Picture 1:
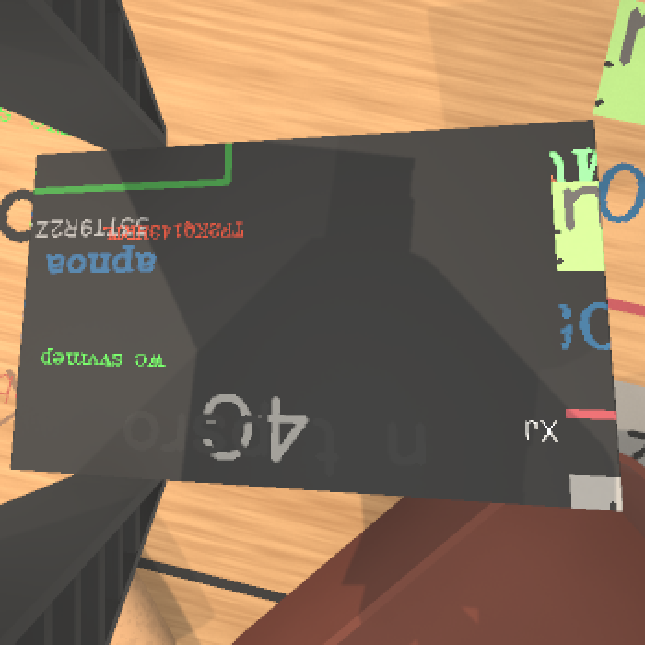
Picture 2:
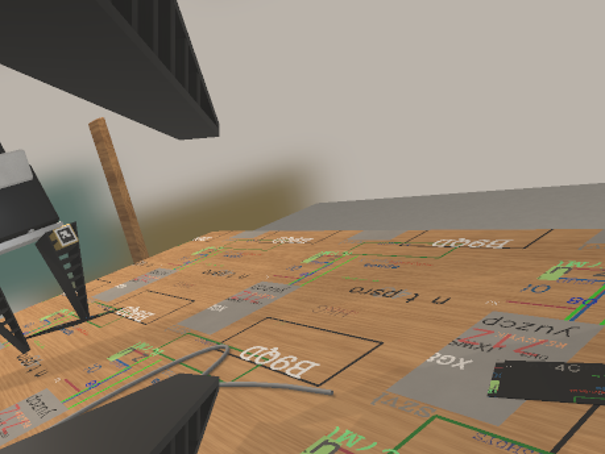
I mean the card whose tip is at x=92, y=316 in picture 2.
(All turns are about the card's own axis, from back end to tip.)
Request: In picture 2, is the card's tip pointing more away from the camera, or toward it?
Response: Toward
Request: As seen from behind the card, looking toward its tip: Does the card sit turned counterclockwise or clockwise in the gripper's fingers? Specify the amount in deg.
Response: Counterclockwise, 11°
